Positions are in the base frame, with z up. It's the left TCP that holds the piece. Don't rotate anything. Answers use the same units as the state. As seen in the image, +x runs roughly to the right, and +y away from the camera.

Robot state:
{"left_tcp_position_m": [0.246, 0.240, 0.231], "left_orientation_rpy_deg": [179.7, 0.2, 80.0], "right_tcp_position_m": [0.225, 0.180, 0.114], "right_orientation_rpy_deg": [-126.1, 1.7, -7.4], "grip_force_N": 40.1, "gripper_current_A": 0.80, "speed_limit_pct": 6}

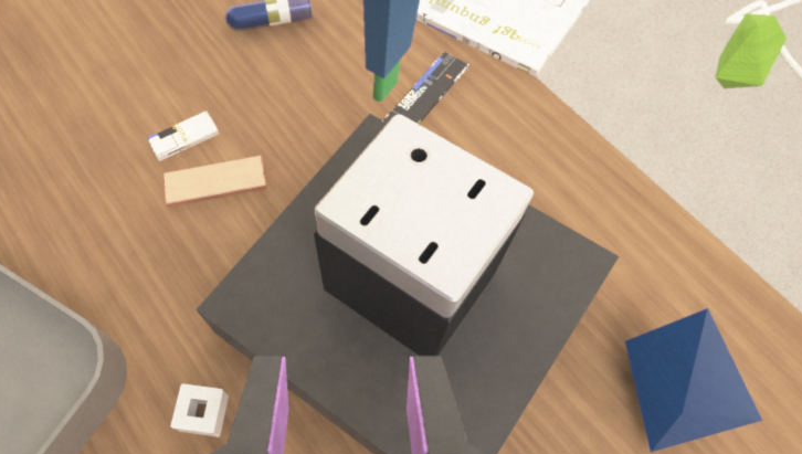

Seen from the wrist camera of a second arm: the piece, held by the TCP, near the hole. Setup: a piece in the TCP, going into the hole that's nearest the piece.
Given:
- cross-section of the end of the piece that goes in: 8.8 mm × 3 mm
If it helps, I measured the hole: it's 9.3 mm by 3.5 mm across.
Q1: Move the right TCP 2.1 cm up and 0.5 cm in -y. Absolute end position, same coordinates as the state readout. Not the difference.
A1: [0.225, 0.175, 0.135]
